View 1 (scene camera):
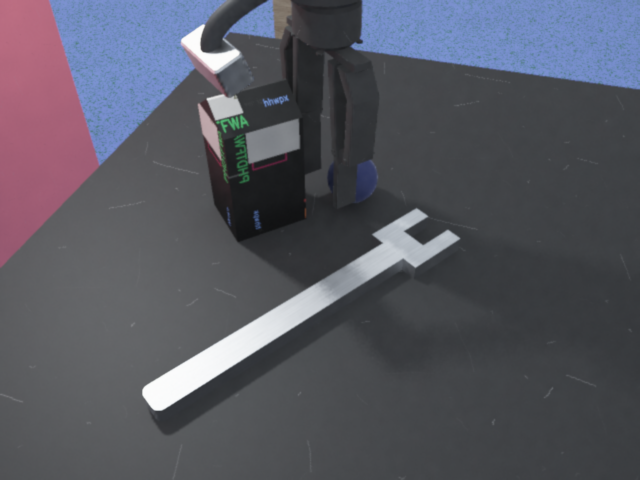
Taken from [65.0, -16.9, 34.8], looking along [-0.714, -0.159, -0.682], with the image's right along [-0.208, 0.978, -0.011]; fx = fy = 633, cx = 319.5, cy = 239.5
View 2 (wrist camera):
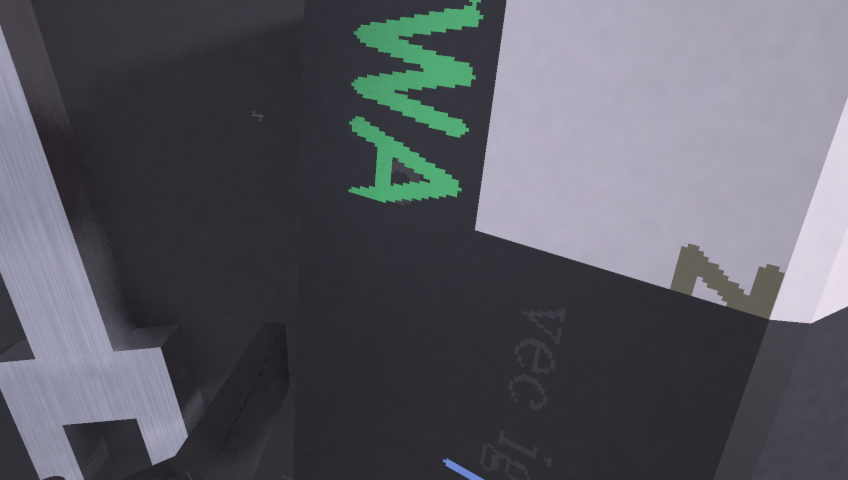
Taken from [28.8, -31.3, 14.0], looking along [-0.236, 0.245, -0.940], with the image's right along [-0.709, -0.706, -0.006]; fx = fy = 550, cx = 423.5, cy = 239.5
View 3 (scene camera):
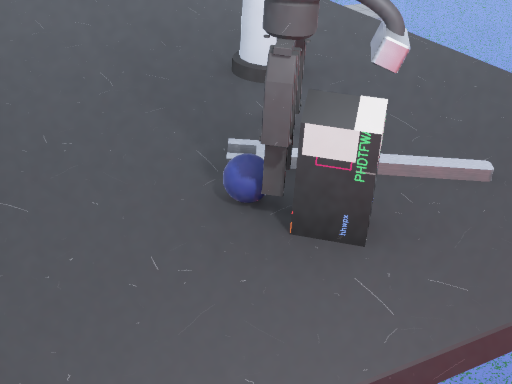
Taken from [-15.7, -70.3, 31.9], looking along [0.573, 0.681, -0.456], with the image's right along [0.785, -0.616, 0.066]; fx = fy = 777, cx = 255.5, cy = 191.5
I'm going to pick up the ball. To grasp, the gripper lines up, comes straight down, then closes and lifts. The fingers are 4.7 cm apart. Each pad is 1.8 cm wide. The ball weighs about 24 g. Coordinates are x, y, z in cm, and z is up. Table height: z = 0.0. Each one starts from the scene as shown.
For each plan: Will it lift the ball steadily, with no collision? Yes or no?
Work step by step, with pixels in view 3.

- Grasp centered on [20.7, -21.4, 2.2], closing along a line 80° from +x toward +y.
Open fingertips: [204, 162] and [227, 184]
Their height above the table: 2.2 cm
Way in: a finger hits the ball at [237, 168].
Answer: No

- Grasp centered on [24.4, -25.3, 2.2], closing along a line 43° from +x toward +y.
Open fingertips: [273, 192] and [279, 169]
Their height above the table: 2.2 cm
Way in: clear.
The fingers overlap it by 1.3 cm from their tips.
They meet a corner or a slope.
That's too steep for friction to hold.
Answer: No
